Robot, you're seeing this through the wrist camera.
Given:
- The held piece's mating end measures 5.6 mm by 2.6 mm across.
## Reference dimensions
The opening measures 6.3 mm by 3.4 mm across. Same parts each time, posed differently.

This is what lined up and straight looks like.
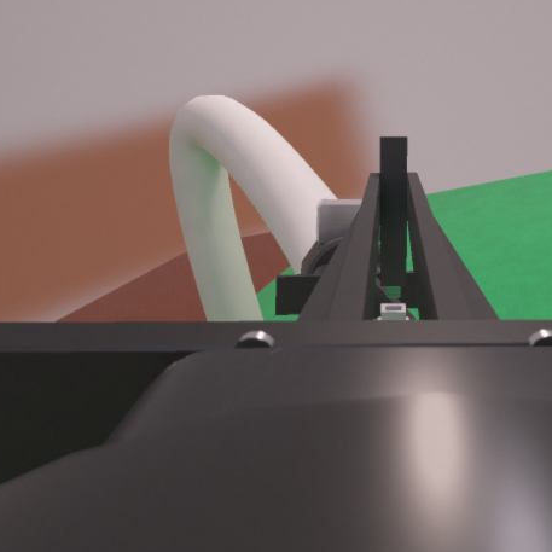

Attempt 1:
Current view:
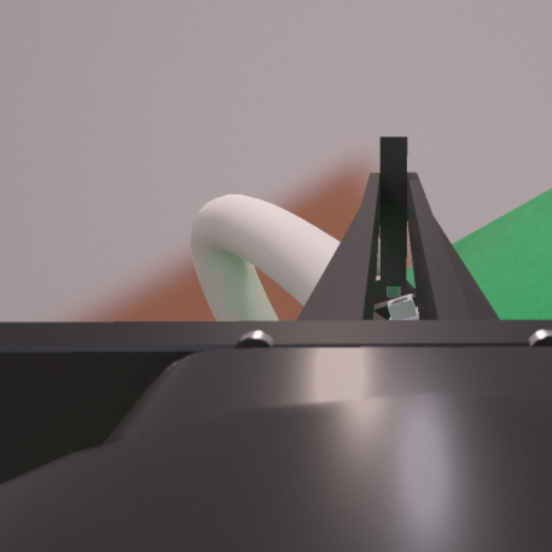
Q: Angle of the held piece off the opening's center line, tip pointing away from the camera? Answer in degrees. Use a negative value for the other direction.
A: 11
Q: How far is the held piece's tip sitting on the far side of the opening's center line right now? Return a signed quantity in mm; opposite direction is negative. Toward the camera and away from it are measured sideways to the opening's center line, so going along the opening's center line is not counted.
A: 1.1

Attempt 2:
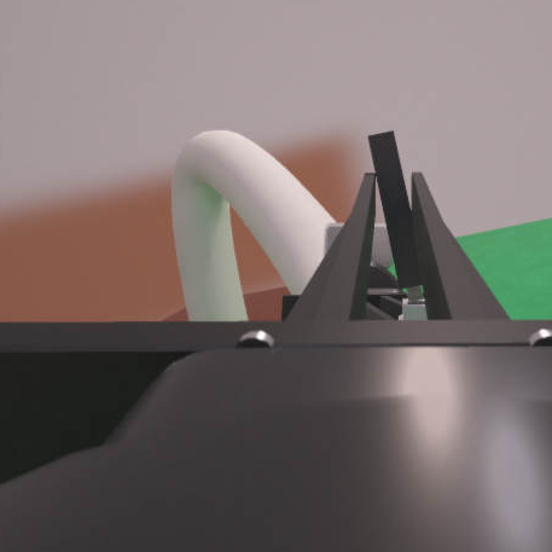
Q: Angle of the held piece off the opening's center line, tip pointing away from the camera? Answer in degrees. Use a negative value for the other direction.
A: -12
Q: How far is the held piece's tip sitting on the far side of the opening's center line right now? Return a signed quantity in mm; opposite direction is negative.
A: -0.2

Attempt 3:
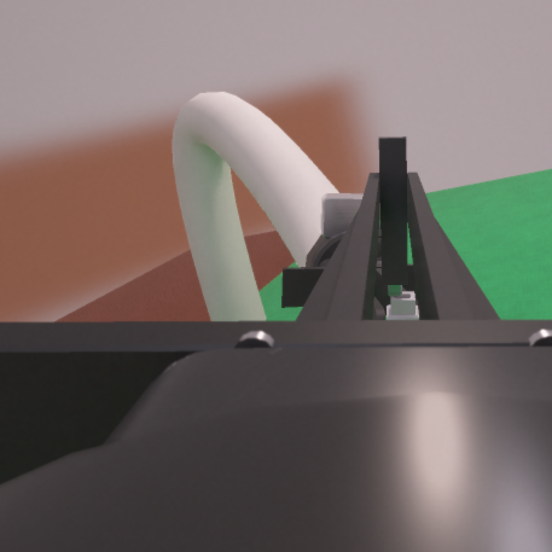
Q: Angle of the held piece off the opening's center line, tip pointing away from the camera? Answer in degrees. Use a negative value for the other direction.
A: 2
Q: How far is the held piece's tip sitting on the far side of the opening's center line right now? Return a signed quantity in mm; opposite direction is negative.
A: -0.1

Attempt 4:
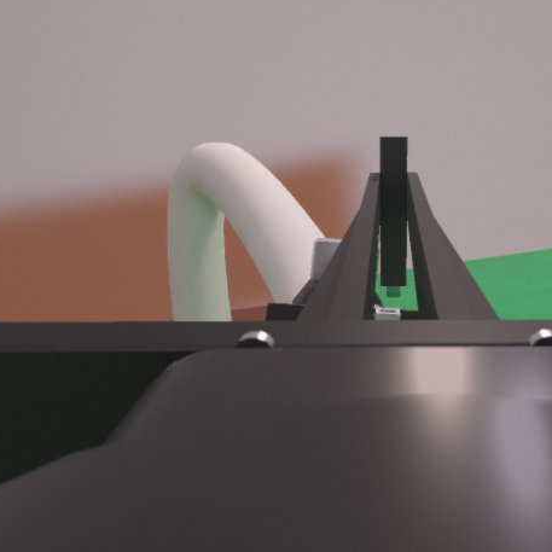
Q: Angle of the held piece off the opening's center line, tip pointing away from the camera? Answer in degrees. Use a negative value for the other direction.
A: 10
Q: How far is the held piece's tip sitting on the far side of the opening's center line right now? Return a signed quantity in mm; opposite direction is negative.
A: -1.8

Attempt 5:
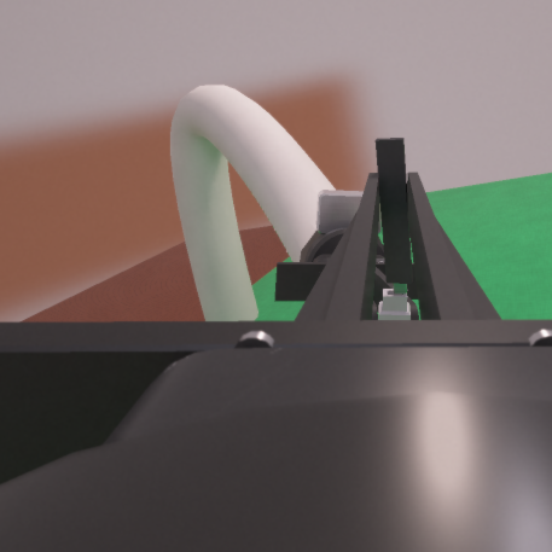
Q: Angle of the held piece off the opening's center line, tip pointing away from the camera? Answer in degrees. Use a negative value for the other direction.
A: 5
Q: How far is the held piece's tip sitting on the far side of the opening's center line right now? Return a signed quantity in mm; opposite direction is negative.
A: -0.6

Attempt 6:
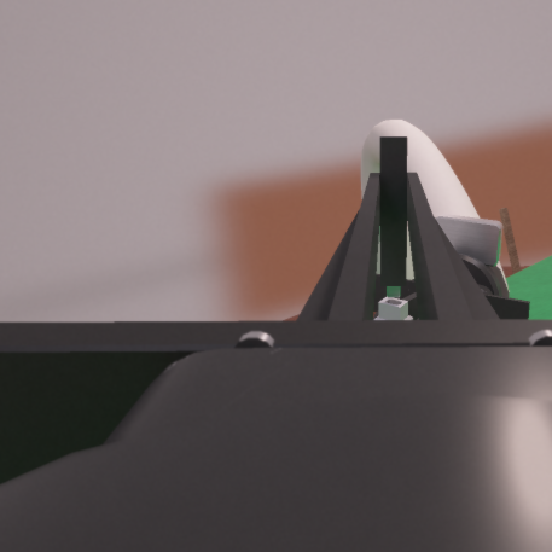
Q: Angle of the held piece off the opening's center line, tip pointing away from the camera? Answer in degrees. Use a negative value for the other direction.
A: 5
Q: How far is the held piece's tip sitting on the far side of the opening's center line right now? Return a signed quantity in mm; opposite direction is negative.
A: 0.3

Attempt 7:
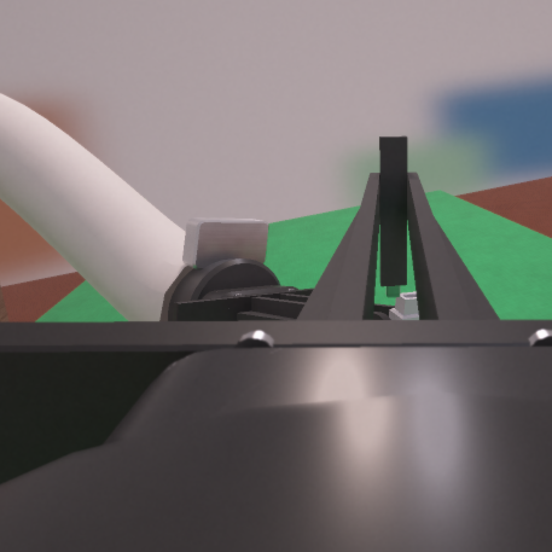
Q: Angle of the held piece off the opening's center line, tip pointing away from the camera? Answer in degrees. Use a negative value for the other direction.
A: 8
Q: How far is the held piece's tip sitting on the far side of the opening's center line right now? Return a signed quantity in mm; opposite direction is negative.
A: -4.8
